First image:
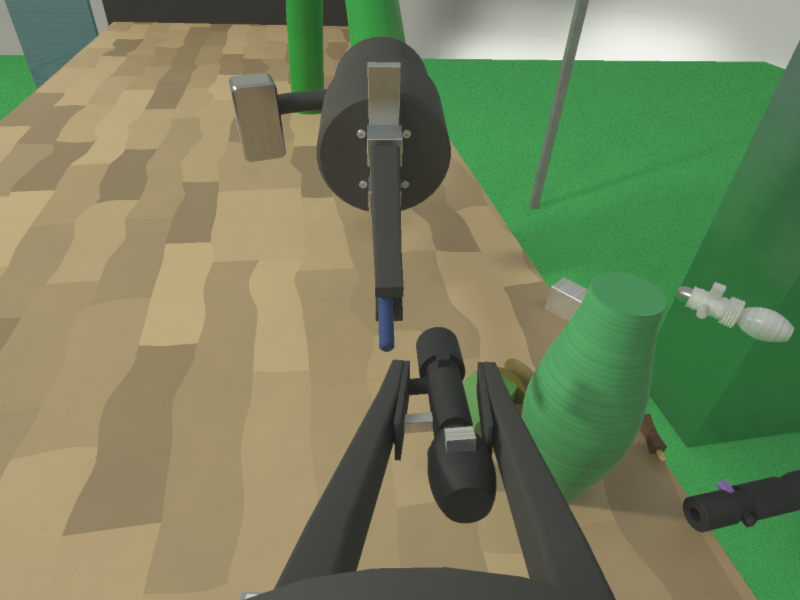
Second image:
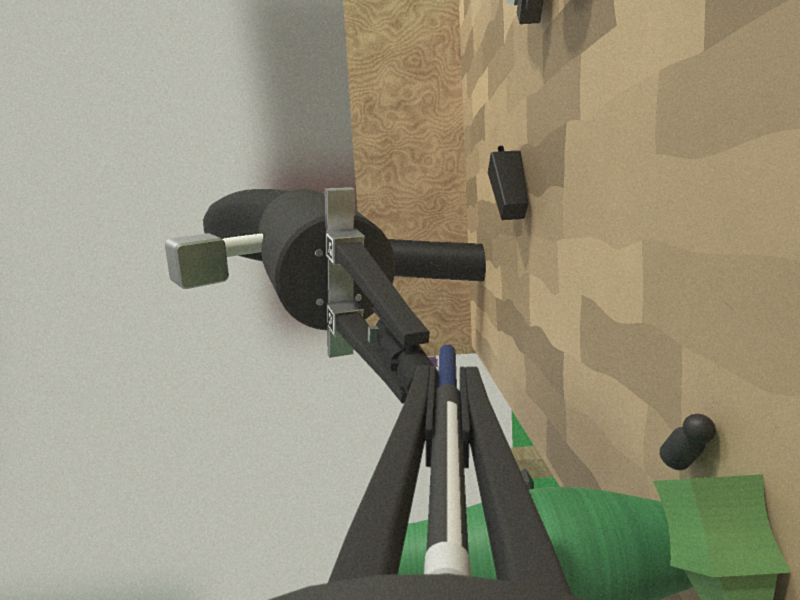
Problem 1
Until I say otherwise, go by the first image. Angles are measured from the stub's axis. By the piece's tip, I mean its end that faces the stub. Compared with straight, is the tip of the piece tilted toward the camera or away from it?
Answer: The tip is tilted 18° away from the camera.
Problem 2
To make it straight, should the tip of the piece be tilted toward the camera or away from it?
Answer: The tip should be tilted 18° toward the camera.
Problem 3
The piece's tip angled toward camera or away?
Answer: away
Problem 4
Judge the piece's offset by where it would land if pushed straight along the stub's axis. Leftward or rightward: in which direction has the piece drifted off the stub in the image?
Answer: Rightward
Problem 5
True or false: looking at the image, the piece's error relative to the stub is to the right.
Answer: True
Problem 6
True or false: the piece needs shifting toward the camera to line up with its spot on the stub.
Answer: False
